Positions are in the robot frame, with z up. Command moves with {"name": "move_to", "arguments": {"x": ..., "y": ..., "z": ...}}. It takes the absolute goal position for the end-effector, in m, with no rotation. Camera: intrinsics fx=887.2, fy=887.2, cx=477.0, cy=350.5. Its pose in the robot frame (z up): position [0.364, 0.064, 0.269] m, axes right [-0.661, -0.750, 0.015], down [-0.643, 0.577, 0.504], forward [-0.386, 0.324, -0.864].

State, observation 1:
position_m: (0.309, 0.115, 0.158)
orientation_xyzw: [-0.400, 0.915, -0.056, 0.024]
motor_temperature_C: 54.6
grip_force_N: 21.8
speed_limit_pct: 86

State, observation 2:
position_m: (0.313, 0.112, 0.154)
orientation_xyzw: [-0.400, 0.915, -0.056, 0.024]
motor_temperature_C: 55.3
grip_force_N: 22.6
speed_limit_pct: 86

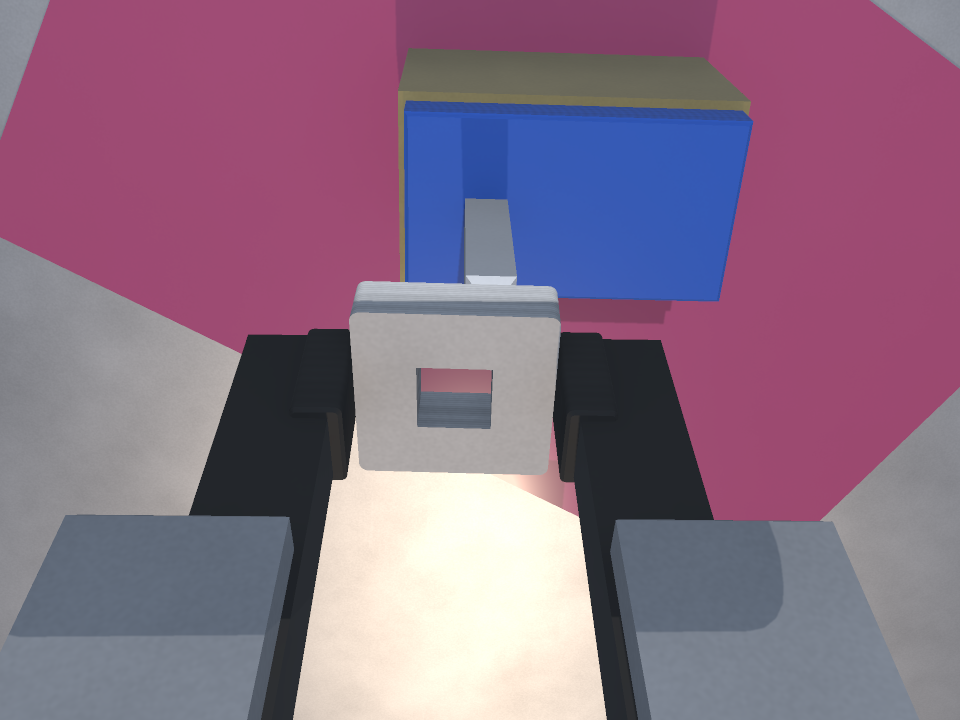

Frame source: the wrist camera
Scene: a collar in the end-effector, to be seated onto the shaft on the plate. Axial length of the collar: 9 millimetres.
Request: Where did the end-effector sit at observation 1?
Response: (0.309, 0.115, 0.158)
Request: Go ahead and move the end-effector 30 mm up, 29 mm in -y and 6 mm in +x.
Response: {"name": "move_to", "arguments": {"x": 0.319, "y": 0.083, "z": 0.184}}
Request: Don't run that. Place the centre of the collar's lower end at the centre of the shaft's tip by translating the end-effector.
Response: {"name": "move_to", "arguments": {"x": 0.300, "y": 0.114, "z": 0.112}}
